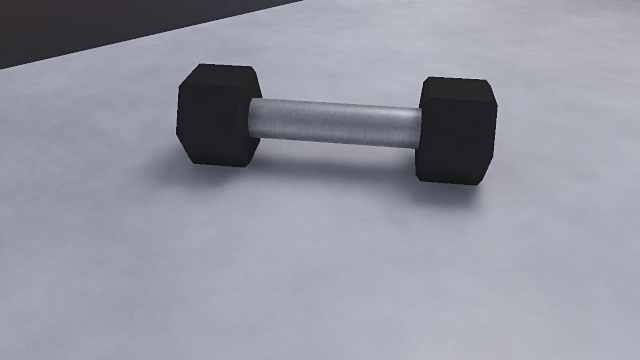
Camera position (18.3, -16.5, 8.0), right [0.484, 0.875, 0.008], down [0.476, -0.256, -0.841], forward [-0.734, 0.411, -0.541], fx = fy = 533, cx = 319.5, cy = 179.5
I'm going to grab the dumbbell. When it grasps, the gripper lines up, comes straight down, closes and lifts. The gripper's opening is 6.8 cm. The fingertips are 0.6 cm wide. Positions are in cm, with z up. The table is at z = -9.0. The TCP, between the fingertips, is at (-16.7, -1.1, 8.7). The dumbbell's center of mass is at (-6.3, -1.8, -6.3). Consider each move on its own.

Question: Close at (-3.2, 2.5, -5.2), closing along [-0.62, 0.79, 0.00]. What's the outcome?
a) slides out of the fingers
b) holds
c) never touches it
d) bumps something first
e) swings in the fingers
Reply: a

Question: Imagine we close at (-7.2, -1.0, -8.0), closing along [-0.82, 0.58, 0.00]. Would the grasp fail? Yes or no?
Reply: No
